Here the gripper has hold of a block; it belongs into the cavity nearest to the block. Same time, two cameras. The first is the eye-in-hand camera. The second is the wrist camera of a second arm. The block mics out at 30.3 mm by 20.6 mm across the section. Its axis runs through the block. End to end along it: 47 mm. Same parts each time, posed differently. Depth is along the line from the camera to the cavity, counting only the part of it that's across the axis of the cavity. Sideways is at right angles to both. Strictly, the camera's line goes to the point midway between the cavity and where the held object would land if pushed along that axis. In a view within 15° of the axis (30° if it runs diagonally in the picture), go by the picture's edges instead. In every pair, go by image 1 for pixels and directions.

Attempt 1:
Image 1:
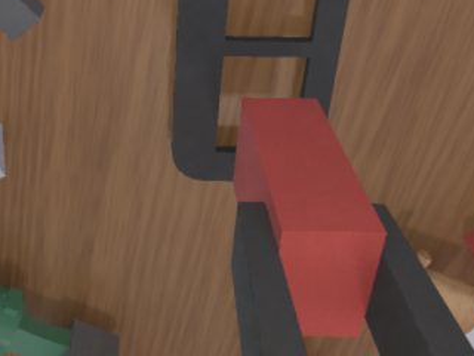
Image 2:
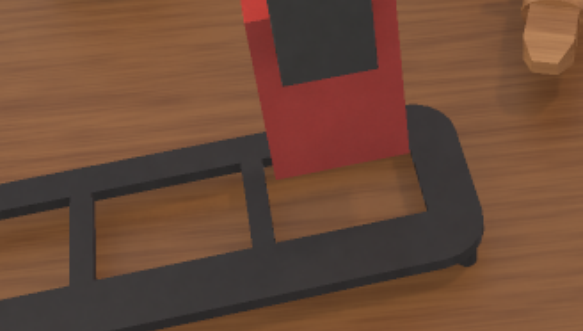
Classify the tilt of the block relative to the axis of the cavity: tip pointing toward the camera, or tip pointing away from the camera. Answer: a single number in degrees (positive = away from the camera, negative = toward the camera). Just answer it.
0.0
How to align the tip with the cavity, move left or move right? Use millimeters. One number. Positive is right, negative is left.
0.0
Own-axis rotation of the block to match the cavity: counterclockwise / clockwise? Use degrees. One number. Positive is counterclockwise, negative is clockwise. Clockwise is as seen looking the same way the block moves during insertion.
0.0
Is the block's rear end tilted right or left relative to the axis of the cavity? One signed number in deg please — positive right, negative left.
0.0
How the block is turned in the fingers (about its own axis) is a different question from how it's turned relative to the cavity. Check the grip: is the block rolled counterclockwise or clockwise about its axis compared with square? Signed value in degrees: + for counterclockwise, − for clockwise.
0.0
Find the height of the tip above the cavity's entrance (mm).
17.6 mm

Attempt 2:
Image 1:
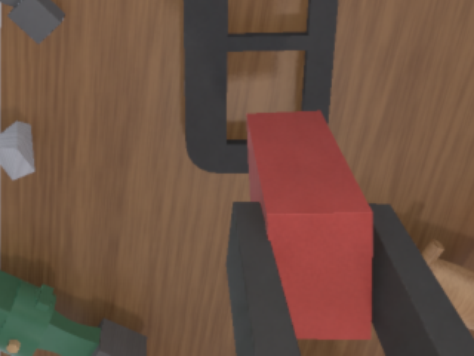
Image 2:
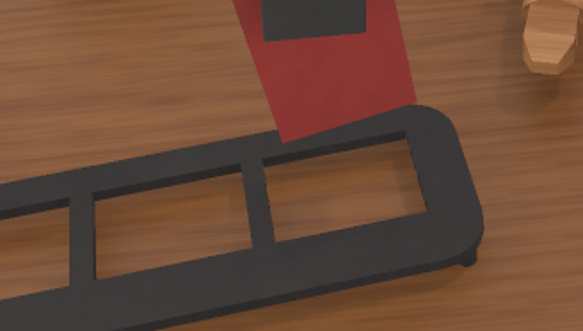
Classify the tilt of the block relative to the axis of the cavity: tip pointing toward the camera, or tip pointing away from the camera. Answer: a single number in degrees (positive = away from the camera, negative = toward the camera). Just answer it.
+6.2
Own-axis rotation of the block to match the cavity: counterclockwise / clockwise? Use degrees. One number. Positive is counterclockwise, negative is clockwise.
-3.0
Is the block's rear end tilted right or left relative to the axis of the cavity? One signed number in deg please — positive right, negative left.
-0.9
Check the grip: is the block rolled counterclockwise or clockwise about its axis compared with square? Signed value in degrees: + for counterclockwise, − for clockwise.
+5.8
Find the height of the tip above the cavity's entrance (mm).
31.3 mm
